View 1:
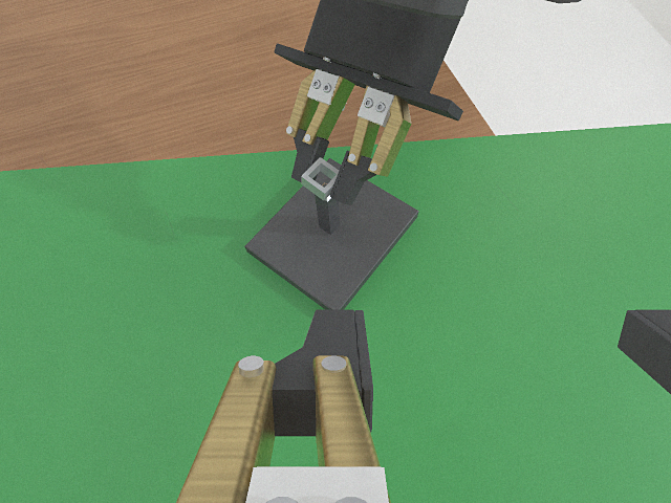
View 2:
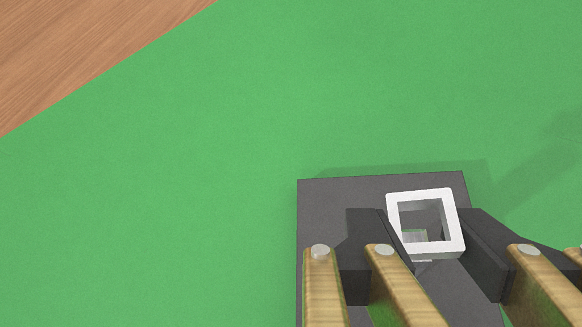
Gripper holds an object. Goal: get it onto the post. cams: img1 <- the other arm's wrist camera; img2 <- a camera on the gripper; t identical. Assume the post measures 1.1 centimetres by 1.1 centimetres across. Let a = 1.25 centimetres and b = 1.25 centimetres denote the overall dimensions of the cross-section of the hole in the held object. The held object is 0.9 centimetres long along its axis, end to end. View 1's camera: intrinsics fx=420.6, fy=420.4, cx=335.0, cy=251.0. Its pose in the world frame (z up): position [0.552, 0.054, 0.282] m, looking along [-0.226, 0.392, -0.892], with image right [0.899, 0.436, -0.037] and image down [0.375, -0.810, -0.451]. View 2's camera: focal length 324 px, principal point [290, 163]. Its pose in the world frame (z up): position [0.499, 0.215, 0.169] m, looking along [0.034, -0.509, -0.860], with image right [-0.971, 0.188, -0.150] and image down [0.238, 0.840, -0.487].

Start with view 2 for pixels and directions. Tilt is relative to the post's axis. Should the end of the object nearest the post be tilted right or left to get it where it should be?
left

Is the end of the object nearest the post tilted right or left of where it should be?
right

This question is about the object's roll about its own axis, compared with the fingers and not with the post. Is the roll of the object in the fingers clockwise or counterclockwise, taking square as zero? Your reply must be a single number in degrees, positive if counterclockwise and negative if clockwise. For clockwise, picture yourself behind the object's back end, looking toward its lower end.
-1

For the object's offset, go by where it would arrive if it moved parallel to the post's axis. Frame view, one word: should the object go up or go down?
down

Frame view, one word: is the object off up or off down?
up

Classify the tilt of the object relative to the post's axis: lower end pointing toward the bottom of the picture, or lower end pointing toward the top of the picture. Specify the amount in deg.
1° up
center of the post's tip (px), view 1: [326, 190]
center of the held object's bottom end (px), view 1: [321, 183]
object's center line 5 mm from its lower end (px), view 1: [322, 178]
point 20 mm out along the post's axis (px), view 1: [324, 171]
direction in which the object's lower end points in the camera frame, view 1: [-0.08, 0.39, 0.92]
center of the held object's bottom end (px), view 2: [421, 229]
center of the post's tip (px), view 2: [412, 243]
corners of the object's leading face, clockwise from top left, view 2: [386, 203], [447, 198], [460, 258], [394, 261]
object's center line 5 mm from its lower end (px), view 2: [422, 224]
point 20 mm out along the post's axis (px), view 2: [425, 224]
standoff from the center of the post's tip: 9.4 mm
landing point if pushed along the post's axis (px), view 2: [415, 238]
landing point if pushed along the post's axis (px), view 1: [322, 191]
